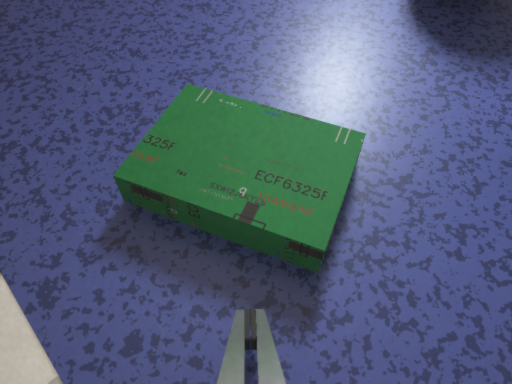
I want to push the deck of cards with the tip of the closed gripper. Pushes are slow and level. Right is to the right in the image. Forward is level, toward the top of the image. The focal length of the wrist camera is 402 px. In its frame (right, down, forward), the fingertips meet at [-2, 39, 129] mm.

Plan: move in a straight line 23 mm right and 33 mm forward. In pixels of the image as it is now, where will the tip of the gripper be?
[312, 227]

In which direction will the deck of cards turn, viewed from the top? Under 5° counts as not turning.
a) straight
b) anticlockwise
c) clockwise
b
